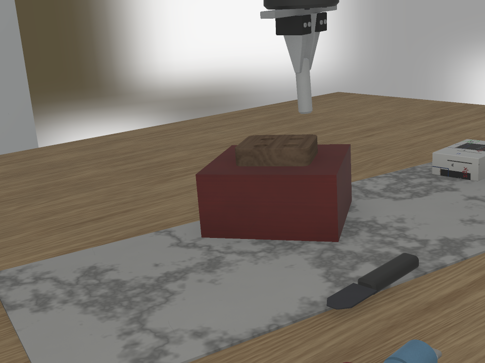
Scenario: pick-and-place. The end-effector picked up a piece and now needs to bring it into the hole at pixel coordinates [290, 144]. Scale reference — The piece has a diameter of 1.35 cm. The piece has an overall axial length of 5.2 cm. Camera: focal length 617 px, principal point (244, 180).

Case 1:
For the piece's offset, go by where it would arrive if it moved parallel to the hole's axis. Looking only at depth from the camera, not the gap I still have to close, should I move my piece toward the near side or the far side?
Toward the near side.
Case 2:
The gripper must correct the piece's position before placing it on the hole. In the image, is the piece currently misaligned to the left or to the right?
To the right
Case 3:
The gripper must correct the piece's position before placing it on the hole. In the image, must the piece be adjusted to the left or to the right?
To the left
